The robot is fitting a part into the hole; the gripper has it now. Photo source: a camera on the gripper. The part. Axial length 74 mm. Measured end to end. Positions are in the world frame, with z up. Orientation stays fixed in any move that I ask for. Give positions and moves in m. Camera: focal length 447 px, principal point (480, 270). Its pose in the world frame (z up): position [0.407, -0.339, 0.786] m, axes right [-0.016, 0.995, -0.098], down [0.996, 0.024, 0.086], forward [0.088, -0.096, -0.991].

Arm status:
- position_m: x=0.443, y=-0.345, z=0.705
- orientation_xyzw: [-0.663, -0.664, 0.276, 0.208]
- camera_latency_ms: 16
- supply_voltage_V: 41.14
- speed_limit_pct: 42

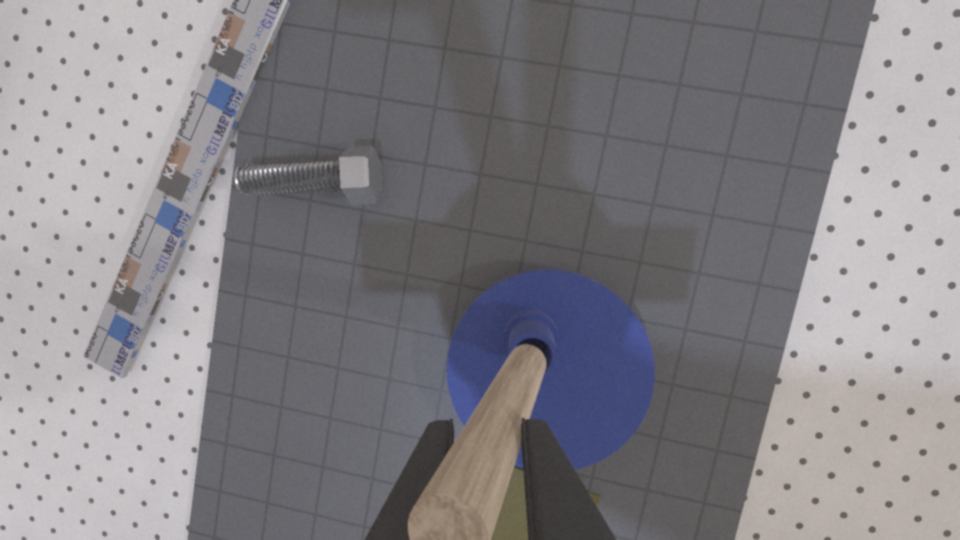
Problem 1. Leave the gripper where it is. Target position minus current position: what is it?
x=0.000, y=0.000, z=0.000
